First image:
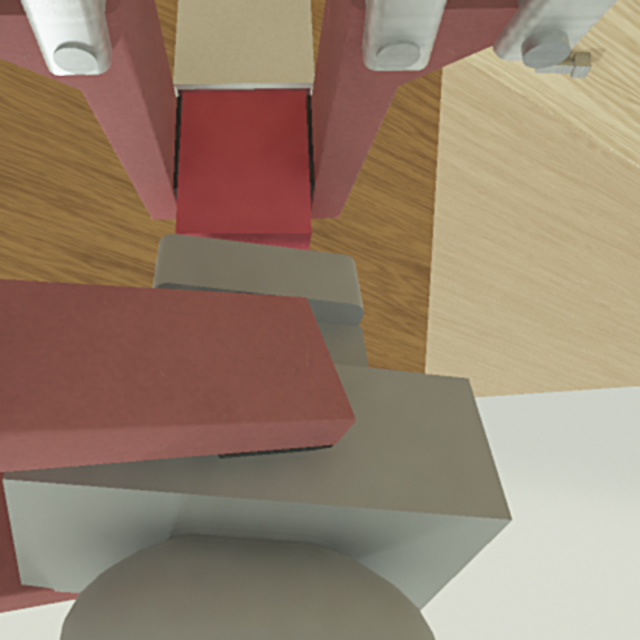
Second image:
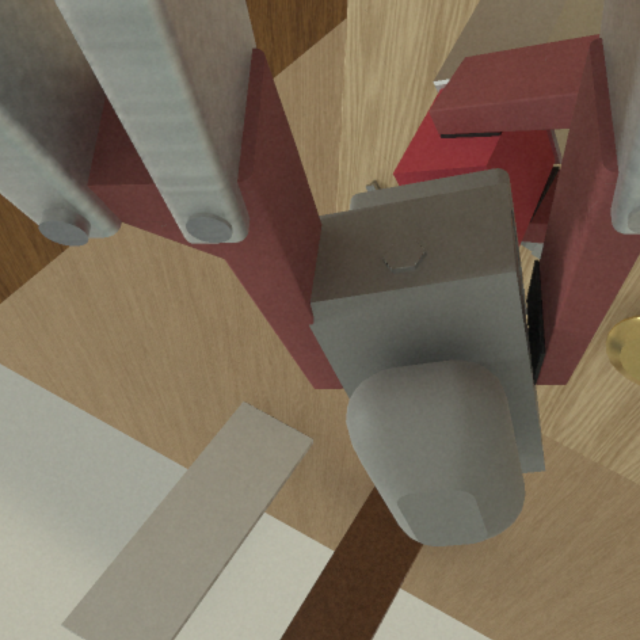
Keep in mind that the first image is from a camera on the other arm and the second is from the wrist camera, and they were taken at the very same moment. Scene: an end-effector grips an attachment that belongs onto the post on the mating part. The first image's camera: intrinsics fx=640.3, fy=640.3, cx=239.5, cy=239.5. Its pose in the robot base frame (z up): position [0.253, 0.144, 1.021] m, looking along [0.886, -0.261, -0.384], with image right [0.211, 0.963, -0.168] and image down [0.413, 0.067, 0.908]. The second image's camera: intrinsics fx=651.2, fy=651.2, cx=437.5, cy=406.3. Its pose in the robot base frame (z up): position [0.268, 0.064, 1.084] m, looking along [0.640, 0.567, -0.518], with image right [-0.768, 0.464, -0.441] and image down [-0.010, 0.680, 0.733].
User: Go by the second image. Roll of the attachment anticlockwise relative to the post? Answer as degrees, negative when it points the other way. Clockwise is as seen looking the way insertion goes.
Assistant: -11
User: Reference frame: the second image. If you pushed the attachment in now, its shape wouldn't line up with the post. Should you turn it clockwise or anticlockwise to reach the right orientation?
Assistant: Turn it anticlockwise.
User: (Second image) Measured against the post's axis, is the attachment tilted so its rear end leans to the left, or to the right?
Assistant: right
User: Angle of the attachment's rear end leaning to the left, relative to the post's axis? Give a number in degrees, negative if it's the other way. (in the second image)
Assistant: -17
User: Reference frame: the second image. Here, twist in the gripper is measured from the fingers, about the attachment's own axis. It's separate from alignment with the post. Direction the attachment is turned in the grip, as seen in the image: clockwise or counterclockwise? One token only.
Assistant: counterclockwise
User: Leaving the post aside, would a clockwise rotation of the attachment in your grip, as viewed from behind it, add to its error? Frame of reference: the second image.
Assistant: No
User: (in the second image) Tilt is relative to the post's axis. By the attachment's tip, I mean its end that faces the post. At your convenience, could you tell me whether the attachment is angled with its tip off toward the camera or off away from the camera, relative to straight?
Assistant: Away
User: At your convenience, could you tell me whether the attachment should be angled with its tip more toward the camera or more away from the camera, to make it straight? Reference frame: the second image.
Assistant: Toward
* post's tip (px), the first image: [244, 260]
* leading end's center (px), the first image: [244, 309]
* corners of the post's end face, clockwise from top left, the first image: [175, 233], [311, 232], [303, 282], [188, 282]
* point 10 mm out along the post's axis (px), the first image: [244, 315]
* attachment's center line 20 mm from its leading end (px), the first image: [244, 413]
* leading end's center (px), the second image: [442, 242]
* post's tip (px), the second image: [456, 211]
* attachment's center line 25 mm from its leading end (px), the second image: [442, 335]
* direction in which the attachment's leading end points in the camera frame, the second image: [0.00, -0.82, 0.57]
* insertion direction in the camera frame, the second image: [0.36, -0.84, 0.42]
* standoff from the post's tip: 9.0 mm
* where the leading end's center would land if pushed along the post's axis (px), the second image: [457, 211]
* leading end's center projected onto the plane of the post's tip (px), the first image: [244, 260]
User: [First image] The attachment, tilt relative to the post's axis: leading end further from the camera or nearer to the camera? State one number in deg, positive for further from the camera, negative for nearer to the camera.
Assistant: 23
